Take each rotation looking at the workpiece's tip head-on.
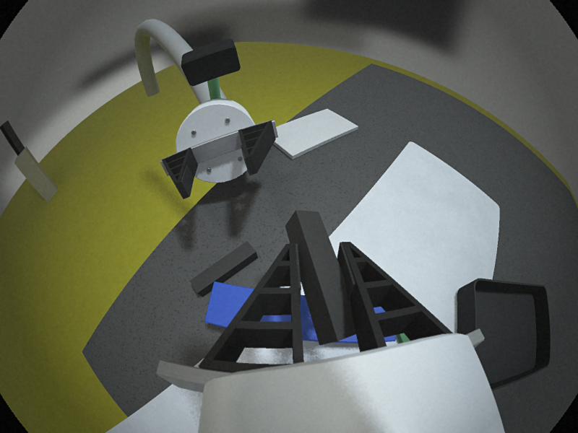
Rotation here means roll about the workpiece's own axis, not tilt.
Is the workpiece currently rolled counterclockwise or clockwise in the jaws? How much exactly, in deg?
counterclockwise, 24 deg
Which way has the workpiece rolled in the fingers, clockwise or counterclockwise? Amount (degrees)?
counterclockwise, 24 deg
